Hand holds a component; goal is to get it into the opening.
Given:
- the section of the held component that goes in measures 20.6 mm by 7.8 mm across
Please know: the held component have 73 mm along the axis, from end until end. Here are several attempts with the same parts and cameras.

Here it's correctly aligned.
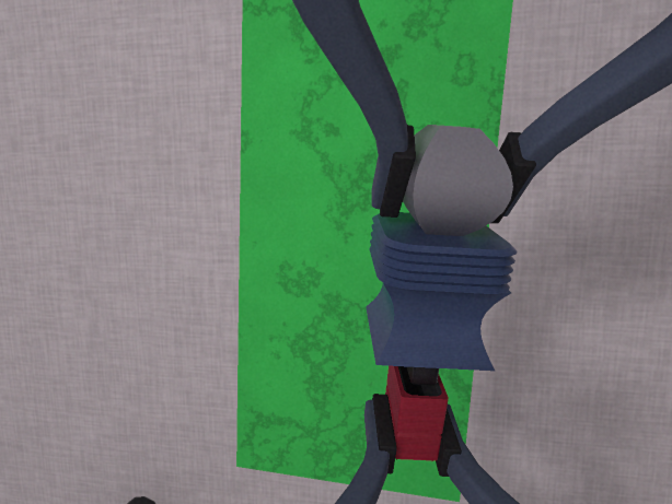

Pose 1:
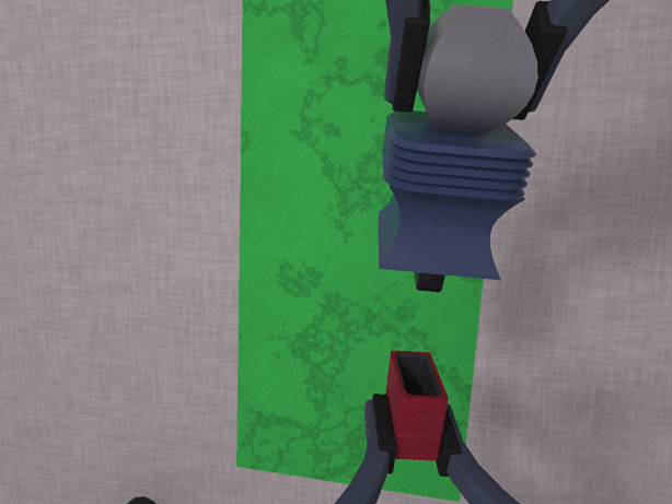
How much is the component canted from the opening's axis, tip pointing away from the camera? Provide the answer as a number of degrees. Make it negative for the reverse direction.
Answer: 11.0
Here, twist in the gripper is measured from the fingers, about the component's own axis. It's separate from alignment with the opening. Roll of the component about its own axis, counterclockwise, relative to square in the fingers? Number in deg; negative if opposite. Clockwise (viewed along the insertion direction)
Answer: -0.1
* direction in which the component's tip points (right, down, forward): [-0.07, 0.86, 0.51]

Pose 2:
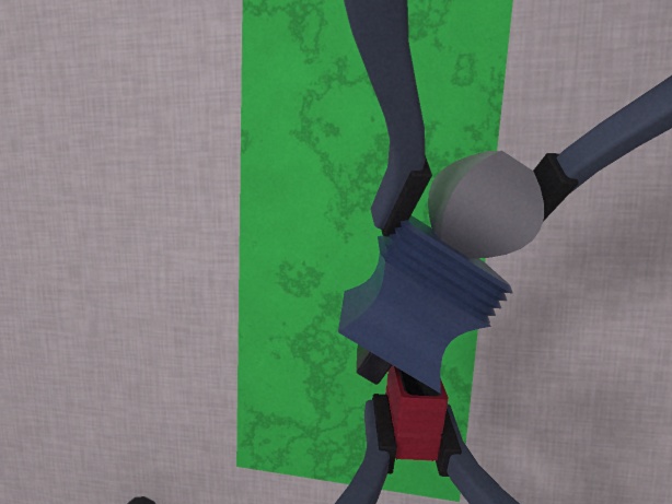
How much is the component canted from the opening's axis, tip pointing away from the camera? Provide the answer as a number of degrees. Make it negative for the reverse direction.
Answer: -8.5
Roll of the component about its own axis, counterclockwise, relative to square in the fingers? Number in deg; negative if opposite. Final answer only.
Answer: -19.6
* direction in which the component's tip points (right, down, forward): [-0.52, 0.82, 0.24]

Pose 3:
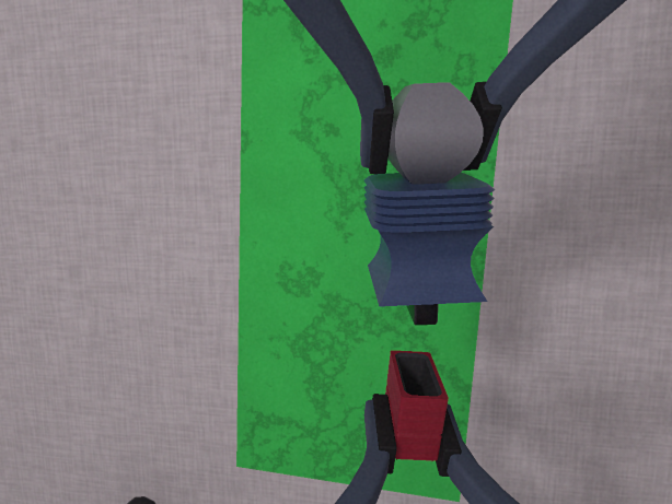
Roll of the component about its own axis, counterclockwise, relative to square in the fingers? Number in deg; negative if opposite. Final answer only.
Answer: 0.0
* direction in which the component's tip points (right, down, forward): [0.04, 0.94, 0.33]

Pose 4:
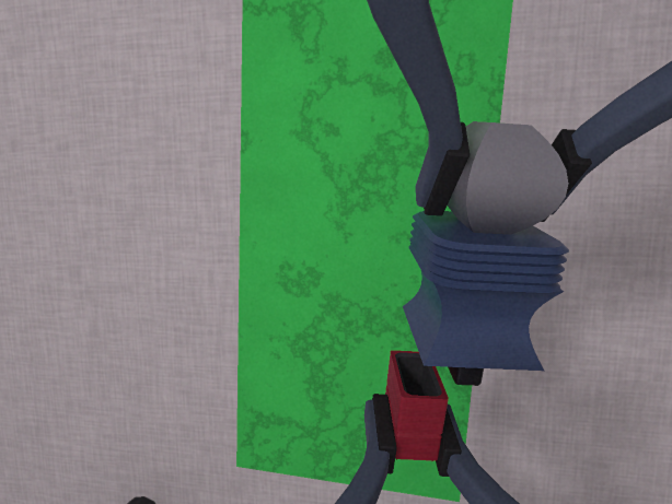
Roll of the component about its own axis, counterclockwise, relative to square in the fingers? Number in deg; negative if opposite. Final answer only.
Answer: 0.0
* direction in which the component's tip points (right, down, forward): [-0.06, 0.94, 0.33]

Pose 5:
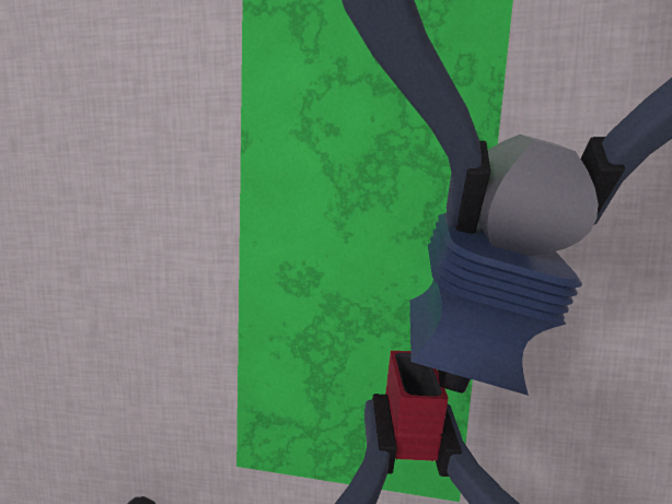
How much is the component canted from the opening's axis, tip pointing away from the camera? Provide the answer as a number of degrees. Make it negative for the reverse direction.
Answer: 1.7
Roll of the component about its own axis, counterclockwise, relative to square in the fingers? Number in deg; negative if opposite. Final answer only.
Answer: -0.8
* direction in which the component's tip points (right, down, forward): [-0.24, 0.89, 0.40]

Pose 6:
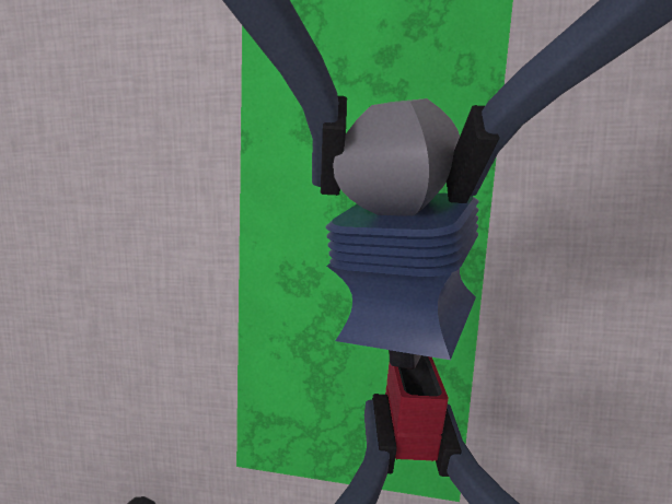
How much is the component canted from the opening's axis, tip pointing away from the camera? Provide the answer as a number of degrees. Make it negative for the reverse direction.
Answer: 3.9
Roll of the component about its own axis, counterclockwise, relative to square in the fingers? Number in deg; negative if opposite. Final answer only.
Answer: -26.2
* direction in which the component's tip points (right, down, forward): [0.10, 0.93, 0.36]

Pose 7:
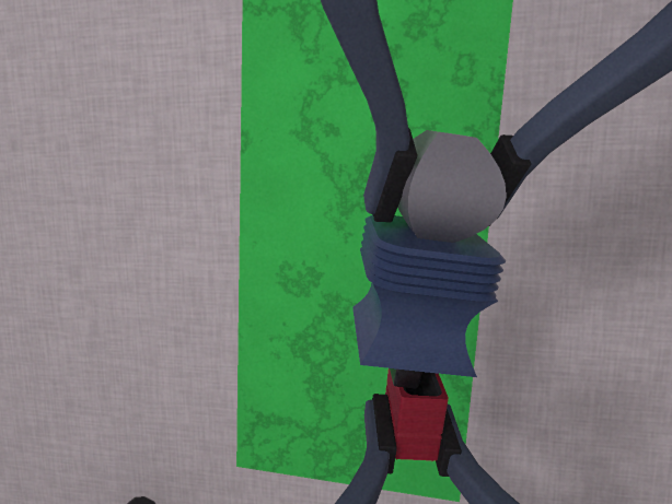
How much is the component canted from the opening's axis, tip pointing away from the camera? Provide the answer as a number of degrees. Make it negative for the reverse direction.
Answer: -1.1
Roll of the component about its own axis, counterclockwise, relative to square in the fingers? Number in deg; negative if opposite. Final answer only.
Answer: -7.6
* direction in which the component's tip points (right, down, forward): [-0.13, 0.94, 0.32]
